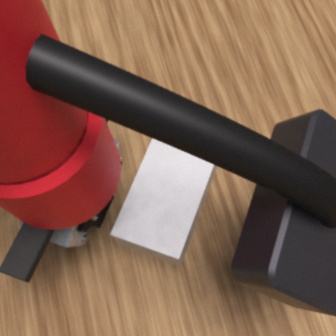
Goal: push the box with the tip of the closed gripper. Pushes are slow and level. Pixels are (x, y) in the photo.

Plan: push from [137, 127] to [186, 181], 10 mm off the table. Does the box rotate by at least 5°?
Yes.
